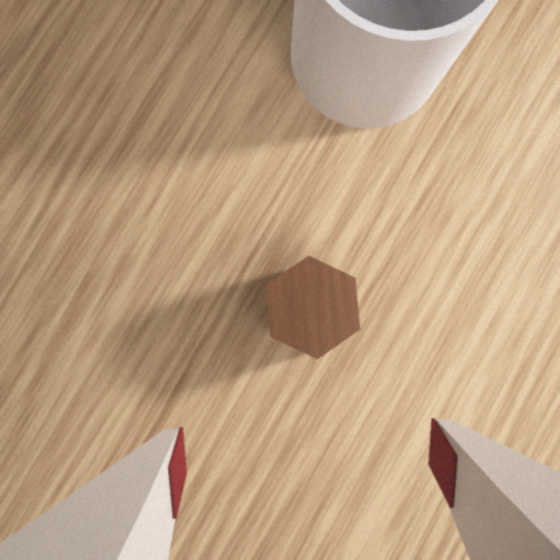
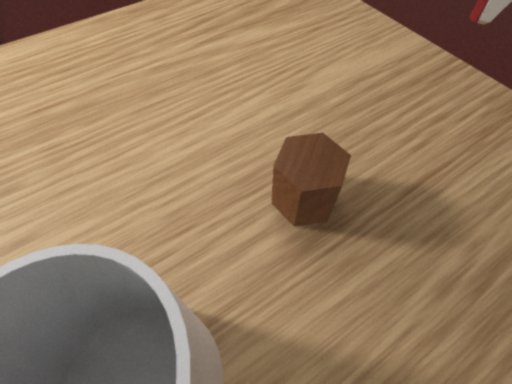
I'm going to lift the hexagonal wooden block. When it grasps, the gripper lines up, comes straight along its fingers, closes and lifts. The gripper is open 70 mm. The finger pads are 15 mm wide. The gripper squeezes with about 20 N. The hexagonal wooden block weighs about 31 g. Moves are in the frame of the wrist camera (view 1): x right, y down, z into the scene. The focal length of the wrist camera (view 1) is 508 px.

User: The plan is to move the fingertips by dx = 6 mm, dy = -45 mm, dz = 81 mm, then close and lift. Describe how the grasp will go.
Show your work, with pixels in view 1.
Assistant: Open fingertips: (232, 287) and (389, 283)
Their height above the table: 29 mm
Way in: clear.
The fingers overlap it by 16 mm from their tips.
Width at the pads: 38 mm
Once gripped, the pads press on it head-on.
Weight: about 31 g
Center of mass: (309, 308)
The pads can hold that.
Answer: It's held firmly, and lifts cleanly.

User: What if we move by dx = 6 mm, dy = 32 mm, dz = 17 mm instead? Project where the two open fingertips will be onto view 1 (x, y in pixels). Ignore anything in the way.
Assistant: (214, 533) and (432, 524)

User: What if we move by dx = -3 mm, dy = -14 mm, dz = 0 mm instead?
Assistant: (174, 400) and (418, 392)

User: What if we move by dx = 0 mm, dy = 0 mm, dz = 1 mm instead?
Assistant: (185, 449) and (428, 440)
